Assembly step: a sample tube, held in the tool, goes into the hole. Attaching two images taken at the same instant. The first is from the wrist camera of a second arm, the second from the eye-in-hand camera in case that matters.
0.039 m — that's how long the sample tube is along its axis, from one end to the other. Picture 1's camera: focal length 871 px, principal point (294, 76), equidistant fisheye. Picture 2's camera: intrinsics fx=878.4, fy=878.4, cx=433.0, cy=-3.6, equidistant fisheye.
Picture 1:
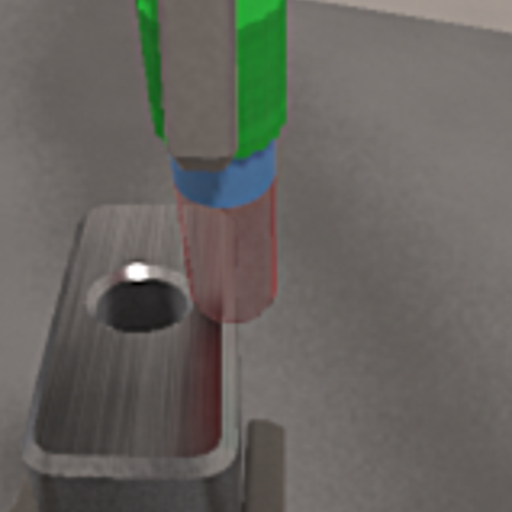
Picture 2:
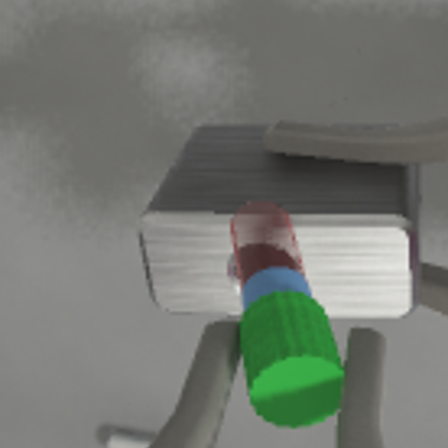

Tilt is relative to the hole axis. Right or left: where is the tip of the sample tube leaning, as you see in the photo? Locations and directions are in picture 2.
left

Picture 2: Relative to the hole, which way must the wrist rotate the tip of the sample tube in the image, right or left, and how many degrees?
Right, 15.6 degrees

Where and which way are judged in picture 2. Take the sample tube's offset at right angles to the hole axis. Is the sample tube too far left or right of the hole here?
left

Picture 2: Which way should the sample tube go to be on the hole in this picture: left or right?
right

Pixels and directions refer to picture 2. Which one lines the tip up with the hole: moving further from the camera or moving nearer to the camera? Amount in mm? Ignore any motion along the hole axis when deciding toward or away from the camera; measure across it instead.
10 mm further
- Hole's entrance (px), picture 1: (140, 297)
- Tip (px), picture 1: (233, 291)
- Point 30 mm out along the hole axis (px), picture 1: (119, 39)
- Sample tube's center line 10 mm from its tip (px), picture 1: (228, 232)
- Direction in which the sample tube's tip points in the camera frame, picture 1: [0.00, 0.77, 0.64]
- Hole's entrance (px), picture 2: (264, 273)
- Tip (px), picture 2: (260, 224)
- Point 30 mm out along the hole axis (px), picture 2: (227, 397)
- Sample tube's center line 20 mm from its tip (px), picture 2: (277, 300)
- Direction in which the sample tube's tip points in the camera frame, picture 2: [-0.28, -0.28, 0.92]
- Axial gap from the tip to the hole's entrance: 1 mm
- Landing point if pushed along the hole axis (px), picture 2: (261, 219)
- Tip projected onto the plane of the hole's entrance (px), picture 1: (233, 301)

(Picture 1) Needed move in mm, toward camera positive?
-2 mm

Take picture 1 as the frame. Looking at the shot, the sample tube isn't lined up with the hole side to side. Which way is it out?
Right

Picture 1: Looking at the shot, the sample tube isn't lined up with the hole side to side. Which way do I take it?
Left
